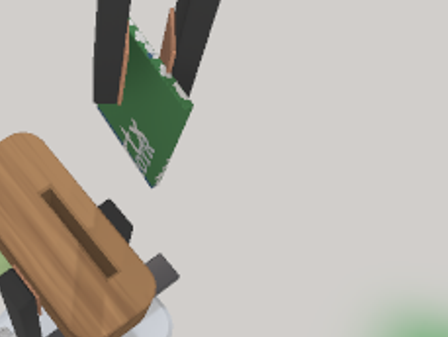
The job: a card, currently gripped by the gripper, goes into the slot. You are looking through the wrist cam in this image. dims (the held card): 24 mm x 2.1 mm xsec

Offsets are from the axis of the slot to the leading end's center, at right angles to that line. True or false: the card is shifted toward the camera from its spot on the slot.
False

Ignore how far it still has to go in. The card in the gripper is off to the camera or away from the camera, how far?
Away from the camera, 21.7 mm.

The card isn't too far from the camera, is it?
Yes, it is.

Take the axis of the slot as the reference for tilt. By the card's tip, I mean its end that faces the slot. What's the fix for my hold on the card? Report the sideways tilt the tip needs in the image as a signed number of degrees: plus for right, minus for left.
4.1°

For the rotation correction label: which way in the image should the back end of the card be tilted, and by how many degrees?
Left, 4.1°

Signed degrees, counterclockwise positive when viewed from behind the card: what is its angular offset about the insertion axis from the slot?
-7.3

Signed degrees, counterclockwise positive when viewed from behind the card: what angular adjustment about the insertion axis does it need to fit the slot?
+7.3

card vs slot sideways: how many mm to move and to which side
8.6 mm, left

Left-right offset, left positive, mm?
-8.6 mm

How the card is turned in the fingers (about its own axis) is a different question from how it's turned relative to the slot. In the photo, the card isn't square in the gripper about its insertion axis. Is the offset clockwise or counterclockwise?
Counterclockwise

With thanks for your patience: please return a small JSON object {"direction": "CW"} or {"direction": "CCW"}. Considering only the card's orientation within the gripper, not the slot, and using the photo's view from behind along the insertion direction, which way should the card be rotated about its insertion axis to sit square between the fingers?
{"direction": "CW"}

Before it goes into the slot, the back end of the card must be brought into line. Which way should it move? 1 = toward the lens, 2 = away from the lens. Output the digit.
1

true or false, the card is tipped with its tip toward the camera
true

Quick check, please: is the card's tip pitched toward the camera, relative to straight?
Yes
